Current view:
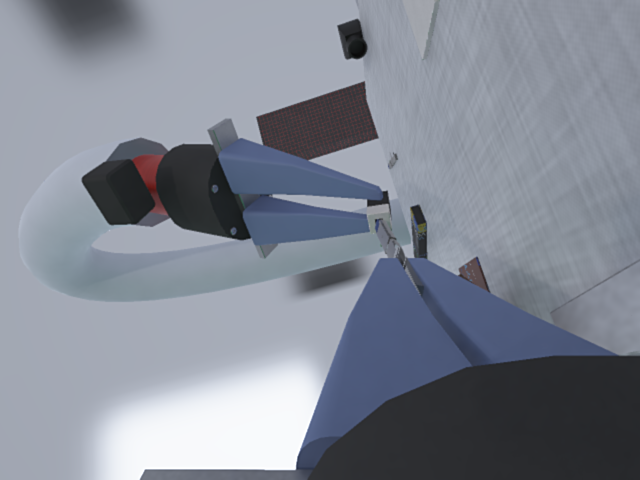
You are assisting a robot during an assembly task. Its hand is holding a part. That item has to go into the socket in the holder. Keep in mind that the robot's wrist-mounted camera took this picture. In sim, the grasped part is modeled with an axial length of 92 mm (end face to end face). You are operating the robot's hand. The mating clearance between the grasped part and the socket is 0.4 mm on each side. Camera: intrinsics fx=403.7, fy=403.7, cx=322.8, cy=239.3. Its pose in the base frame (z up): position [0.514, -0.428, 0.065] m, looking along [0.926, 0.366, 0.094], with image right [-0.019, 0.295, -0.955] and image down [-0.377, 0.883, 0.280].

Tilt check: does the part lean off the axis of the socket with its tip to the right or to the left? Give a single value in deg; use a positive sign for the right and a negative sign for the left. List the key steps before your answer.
Tip at (379, 224)
50 mm back along its center line: (394, 253)
If it were straight, that would be at (380, 289)
The difference has a component of 15.0 px to the right
At about 2.41 px/mm, that's 15.0 / 2.41 = 6.2 mm
Its back end leans asin(6.2 / 50) = 7° that way, so its tip points to the left
=> -7

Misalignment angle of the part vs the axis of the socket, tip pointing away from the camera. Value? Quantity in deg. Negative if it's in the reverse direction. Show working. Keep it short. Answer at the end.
Tip at (379, 224)
50 mm back along its center line: (394, 253)
If it were straight, that would be at (380, 289)
The difference has a component of 30.4 px nearer to the camera
At about 1.8 px/mm, that's 30.4 / 1.8 = 16.9 mm
Its back end leans asin(16.9 / 50) = 20° that way, so its tip points further from the camera
=> 20

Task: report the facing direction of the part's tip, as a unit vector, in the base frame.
[0.99, 0.11, 0.01]

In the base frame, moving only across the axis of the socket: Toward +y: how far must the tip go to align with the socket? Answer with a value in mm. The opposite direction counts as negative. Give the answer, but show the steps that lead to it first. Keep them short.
Move to the right ≈ 0.2 mm, along [-0.14, 0.23, -0.96]
Move further from the camera ≈ 1.3 mm, along [0.24, 0.95, 0.19]
y: 0.2 × 0.23 + 1.3 × 0.95 = 1.3 mm
=> 1.3

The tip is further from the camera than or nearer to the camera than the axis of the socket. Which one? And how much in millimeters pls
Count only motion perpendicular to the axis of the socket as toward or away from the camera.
nearer, 1.3 mm

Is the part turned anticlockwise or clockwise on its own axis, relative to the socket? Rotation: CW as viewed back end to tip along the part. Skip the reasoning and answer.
clockwise

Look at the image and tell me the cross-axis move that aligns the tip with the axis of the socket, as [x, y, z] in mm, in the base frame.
[0.3, 1.3, 0.0]

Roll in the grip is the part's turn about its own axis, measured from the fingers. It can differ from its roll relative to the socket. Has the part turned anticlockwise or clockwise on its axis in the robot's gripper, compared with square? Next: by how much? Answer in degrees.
Unclear from this view: probably between 31° clockwise and 1° clockwise. I'd look again from closer, or from another side.
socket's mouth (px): (379, 223)
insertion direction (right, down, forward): [0.10, -0.59, 0.80]
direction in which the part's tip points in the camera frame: [0.00, -0.28, 0.96]
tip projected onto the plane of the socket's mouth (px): (379, 221)
